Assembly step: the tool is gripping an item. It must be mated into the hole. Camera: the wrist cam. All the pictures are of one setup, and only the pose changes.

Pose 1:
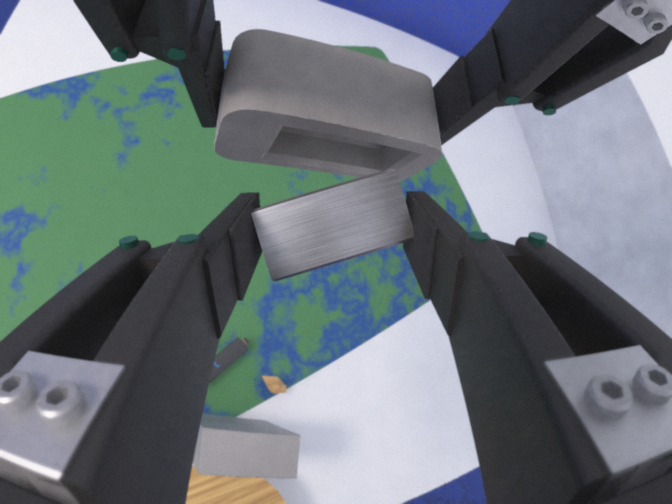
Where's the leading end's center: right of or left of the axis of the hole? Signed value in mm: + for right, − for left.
-6.2
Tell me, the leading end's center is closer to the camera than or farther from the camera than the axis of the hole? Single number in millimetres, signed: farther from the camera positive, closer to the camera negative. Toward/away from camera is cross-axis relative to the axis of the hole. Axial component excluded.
-2.1
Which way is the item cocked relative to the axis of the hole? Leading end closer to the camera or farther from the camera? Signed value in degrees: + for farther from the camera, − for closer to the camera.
-15
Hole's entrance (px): [341, 155]
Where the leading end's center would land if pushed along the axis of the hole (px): [322, 152]
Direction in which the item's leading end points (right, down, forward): [-0.29, -0.96, -0.07]

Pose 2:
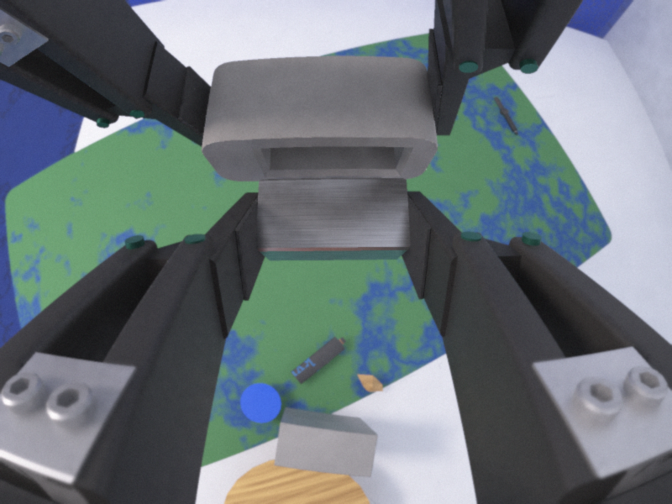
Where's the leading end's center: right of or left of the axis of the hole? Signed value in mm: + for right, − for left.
0.0
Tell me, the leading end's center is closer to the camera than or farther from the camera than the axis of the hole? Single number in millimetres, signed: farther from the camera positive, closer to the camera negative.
0.0
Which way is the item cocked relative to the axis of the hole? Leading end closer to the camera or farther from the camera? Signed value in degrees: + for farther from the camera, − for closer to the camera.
0
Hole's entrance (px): [332, 162]
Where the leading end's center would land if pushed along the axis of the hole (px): [332, 162]
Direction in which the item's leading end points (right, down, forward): [-0.01, -0.98, 0.17]

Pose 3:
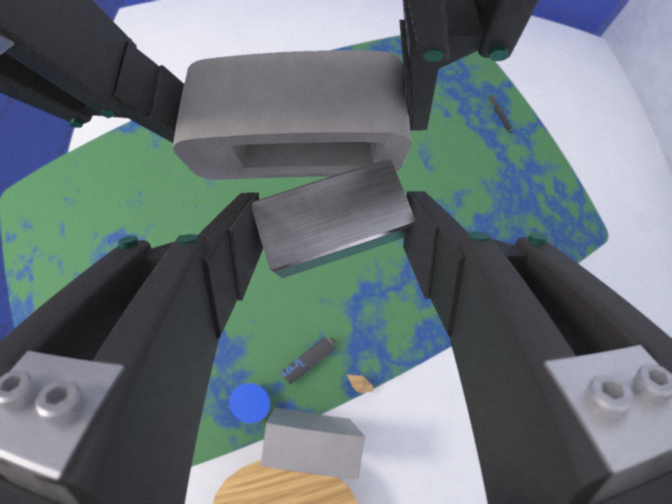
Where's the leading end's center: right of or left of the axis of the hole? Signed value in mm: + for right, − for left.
5.7
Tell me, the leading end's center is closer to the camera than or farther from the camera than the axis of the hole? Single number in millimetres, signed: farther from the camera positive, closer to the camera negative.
2.4
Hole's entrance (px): [304, 159]
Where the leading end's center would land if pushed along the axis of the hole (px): [321, 162]
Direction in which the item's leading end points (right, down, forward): [-0.32, -0.93, 0.16]

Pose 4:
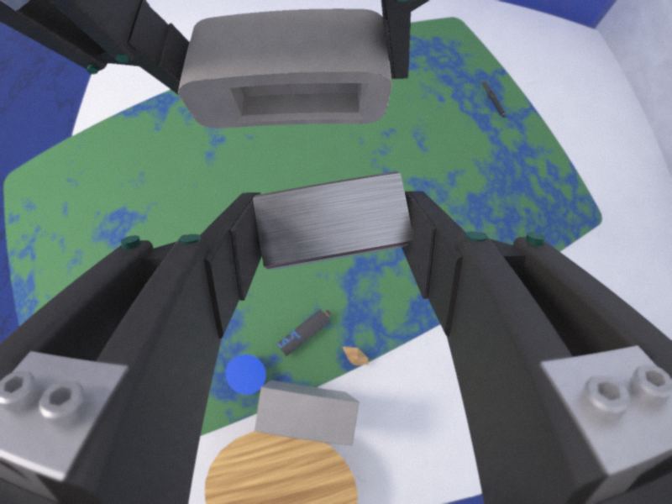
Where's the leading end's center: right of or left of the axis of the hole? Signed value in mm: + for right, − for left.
10.7
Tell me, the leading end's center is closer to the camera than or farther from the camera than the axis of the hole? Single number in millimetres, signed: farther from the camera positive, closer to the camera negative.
-2.7
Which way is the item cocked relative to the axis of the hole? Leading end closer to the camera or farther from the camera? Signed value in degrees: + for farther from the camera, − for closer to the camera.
-6
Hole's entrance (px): [296, 103]
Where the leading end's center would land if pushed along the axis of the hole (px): [326, 99]
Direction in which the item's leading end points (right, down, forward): [-0.17, -0.98, 0.05]

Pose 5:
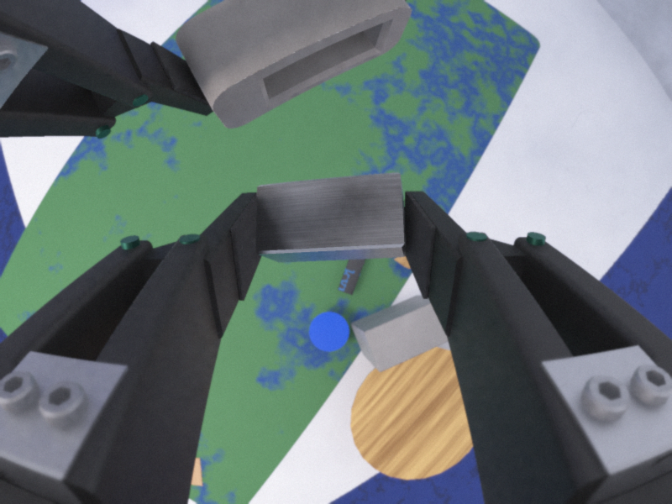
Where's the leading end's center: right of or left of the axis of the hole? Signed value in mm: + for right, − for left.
-20.6
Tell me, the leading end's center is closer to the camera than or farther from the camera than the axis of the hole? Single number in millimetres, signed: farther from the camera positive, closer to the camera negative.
-3.0
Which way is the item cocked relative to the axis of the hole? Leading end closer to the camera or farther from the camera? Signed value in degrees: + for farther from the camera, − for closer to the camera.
19
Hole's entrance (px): [327, 63]
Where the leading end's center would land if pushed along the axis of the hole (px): [274, 91]
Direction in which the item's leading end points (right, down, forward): [-0.01, -0.98, 0.17]
